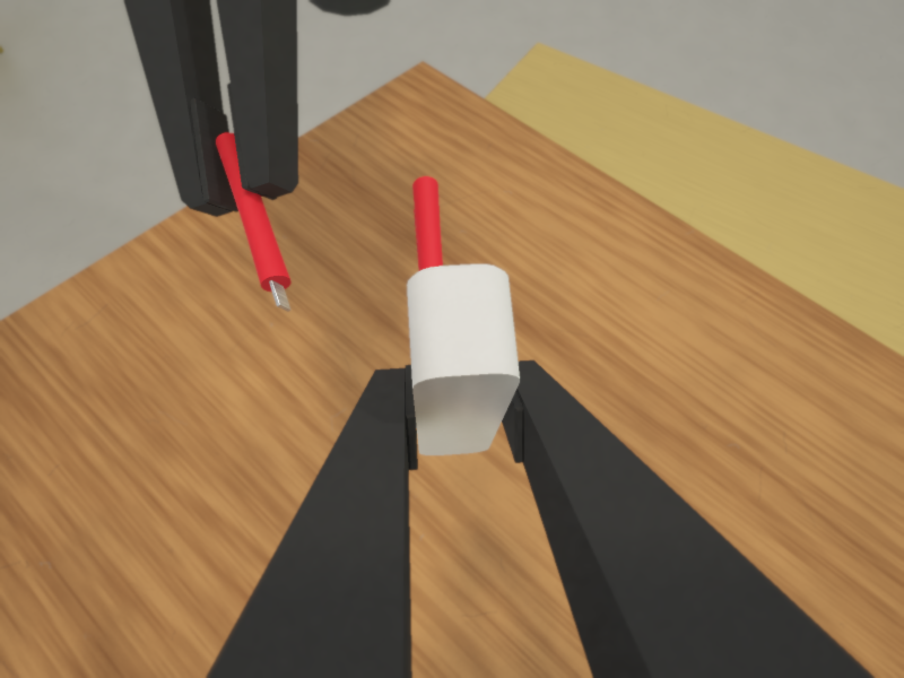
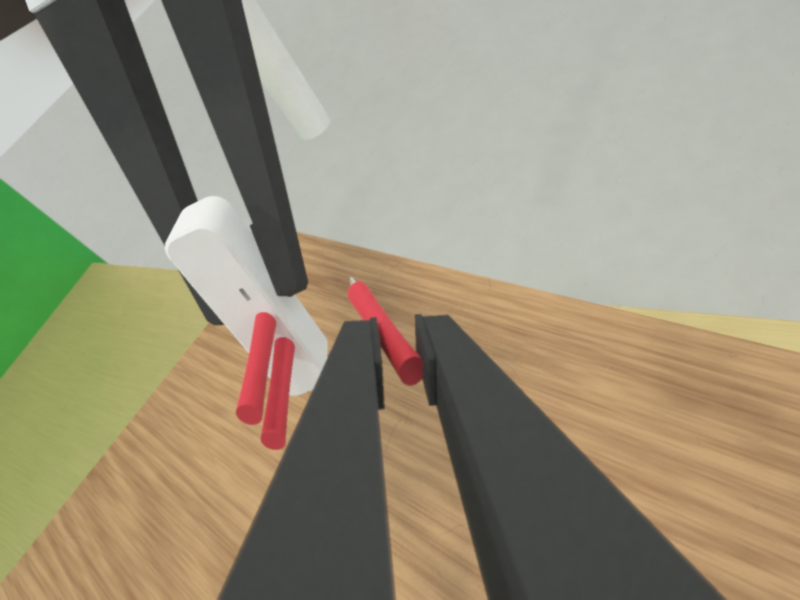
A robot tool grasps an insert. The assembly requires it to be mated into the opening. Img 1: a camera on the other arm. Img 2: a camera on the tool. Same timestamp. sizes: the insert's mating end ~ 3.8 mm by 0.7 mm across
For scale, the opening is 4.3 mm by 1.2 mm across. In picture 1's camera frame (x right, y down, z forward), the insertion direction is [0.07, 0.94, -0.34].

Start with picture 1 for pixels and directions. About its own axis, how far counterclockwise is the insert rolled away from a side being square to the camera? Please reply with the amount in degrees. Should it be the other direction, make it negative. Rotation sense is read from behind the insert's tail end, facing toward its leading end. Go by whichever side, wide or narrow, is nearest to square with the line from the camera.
-25
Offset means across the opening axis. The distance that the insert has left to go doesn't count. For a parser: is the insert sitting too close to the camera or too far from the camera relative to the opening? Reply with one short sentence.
It is too far from the camera.
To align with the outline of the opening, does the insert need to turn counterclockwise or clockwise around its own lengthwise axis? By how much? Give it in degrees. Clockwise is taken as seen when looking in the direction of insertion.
Counterclockwise, 20°
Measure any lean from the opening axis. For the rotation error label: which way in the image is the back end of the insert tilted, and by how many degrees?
Left, 17°
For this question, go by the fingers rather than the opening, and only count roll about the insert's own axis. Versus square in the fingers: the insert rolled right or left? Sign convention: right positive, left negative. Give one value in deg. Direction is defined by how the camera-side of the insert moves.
5
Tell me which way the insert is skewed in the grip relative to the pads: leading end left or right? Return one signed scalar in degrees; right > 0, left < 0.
16
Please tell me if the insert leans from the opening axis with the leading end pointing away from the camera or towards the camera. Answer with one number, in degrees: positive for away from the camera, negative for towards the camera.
-3
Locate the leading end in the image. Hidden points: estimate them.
(284, 308)
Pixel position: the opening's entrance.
(436, 321)
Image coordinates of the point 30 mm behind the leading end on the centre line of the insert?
(240, 175)
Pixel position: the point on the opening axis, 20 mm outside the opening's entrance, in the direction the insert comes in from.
(429, 217)
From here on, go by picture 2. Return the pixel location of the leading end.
(352, 284)
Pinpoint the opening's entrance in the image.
(245, 295)
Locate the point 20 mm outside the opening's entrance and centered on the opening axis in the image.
(232, 346)
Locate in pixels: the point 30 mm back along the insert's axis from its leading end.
(396, 348)
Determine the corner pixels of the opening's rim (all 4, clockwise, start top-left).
(238, 289), (242, 287), (252, 300), (248, 302)
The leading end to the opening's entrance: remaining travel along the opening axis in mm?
6.6 mm
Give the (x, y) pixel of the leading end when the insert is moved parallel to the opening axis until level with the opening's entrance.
(351, 269)
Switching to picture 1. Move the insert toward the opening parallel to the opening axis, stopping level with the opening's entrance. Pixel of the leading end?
(283, 343)
